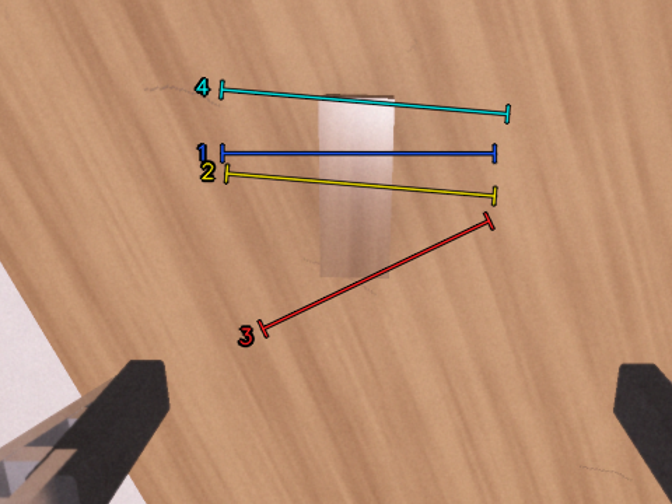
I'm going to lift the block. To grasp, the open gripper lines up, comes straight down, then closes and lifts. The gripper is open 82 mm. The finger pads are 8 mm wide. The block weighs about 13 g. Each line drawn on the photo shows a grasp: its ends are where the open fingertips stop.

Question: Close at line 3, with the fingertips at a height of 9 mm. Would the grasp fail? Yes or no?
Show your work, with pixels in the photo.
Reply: Open fingertips: [262, 328] and [489, 220]
Way in: clear.
The fingers overlap it by 11 mm from their tips.
They meet a corner or a slope.
That's too steep for friction to hold.
Answer: Yes
